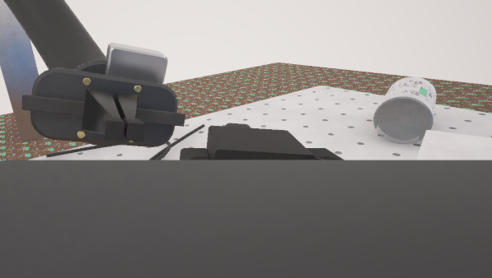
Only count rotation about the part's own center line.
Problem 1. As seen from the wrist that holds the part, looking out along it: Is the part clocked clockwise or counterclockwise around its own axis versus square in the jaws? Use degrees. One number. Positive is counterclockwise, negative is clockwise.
-4

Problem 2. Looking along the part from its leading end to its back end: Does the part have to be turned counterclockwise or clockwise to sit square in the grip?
Clockwise

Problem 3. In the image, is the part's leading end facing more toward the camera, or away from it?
Away
